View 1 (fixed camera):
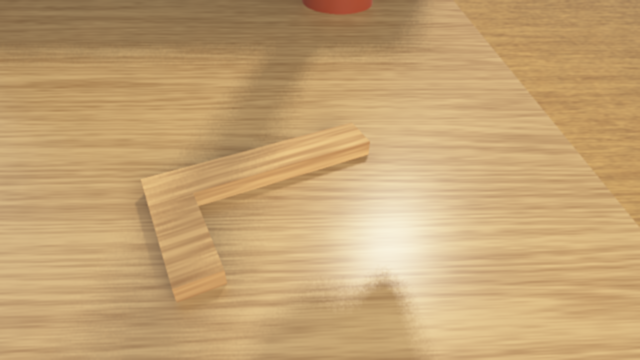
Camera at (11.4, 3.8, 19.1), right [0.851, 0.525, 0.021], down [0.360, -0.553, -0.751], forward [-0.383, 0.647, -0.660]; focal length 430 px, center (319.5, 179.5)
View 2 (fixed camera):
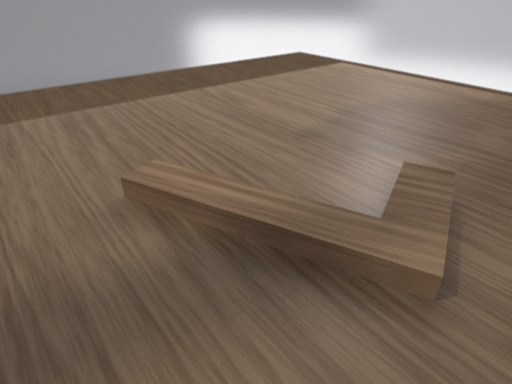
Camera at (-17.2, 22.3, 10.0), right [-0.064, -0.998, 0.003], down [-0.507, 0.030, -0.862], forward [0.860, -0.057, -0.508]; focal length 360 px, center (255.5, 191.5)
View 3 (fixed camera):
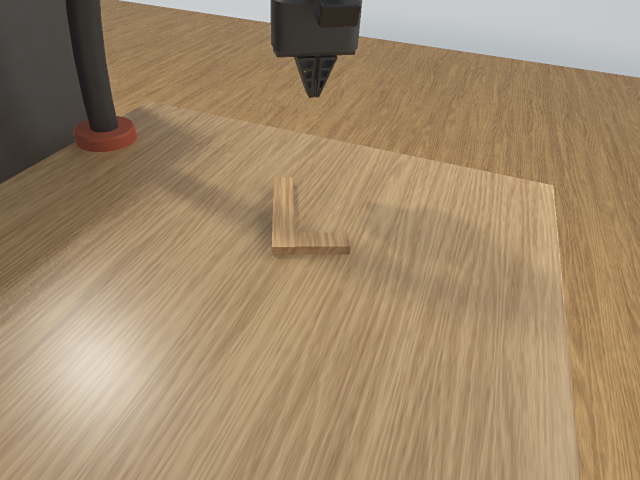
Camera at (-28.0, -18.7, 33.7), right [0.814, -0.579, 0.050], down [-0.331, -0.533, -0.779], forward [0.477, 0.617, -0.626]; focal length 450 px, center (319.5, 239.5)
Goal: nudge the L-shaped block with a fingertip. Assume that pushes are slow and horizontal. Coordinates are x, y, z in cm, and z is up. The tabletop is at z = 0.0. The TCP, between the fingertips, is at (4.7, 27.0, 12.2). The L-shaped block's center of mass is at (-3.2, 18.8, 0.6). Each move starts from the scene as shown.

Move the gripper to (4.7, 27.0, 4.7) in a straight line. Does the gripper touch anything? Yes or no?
No

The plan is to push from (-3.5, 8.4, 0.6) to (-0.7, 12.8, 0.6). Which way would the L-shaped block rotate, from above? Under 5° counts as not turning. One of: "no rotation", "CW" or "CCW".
CCW

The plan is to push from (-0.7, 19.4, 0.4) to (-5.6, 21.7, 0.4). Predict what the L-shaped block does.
It slides, and turns counterclockwise by about 25° (seen from above).

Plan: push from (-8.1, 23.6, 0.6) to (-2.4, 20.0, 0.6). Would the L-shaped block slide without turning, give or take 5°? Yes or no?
No

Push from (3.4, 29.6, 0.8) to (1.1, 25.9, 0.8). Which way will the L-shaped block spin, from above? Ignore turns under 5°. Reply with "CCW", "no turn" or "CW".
no turn
